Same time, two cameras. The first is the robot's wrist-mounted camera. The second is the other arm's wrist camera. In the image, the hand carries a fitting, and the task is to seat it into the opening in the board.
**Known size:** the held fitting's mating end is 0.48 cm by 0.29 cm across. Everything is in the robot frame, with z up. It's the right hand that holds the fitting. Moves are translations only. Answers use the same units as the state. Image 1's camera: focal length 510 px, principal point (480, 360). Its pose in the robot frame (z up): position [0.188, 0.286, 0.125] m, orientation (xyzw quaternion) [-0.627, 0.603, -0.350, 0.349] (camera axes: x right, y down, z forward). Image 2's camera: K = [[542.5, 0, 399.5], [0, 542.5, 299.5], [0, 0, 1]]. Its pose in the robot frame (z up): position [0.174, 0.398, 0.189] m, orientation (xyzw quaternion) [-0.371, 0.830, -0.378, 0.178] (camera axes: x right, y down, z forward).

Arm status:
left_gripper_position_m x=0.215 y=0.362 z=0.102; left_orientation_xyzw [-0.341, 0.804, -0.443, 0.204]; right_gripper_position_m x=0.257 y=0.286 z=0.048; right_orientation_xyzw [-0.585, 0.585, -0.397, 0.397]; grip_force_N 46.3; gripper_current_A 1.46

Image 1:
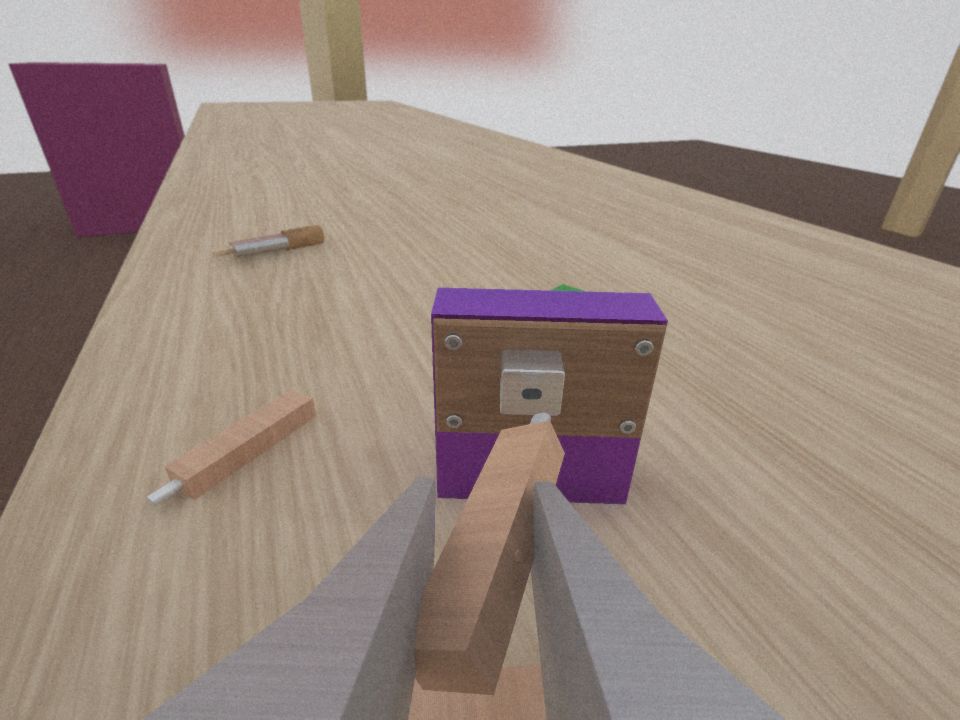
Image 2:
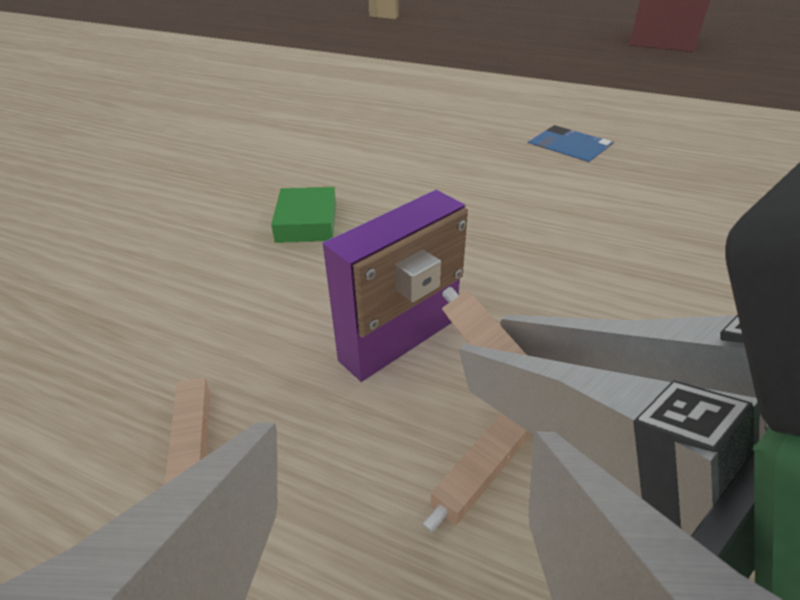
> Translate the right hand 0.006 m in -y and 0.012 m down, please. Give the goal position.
x=0.257 y=0.280 z=0.036
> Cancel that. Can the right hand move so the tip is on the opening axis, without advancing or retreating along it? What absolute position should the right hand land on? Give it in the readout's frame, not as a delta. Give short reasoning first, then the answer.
Now at x=0.257 y=0.286 z=0.048
Move by x=0.000 y=0.002 z=0.000
x: 0.257 + 0.000 = 0.257
y: 0.286 + 0.002 = 0.288
z: 0.048 + 0.000 = 0.048
So: x=0.257 y=0.288 z=0.048
